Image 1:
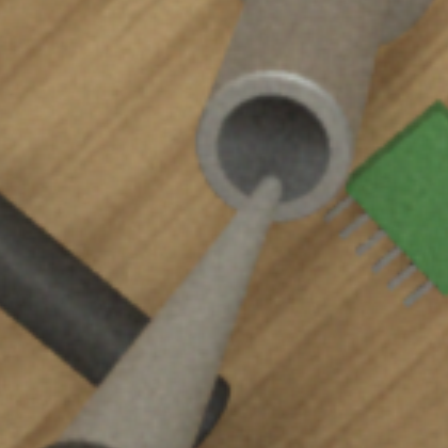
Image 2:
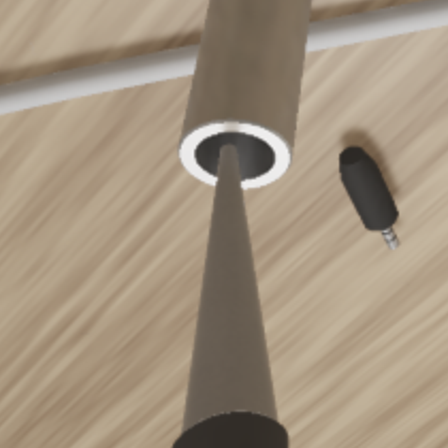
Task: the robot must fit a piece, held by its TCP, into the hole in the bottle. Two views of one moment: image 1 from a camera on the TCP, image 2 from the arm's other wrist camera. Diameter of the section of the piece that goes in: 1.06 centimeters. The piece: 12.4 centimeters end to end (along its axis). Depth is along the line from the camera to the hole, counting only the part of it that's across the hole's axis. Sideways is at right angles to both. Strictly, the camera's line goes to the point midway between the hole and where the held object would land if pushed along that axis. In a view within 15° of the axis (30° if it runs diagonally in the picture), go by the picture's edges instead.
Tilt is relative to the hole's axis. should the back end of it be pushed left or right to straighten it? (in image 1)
right
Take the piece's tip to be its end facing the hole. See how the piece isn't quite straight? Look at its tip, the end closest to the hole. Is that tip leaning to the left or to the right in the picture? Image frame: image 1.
Right
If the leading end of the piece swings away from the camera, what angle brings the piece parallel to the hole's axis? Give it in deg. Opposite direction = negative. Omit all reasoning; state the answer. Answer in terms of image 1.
5
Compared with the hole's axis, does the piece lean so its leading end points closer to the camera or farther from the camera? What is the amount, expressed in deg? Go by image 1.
5° closer
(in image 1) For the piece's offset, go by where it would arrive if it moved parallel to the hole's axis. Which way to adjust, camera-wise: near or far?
Near.
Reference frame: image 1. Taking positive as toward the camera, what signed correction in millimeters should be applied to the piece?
+3.1 mm
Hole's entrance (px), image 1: [273, 148]
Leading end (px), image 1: [271, 187]
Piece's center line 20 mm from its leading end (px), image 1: [206, 305]
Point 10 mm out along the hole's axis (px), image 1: [258, 198]
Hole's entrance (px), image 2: [235, 156]
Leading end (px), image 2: [228, 149]
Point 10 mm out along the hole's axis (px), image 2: [226, 212]
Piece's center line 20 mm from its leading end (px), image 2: [229, 259]
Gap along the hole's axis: 0.14 cm
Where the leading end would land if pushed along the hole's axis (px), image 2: [229, 142]
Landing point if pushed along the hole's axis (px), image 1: [273, 180]
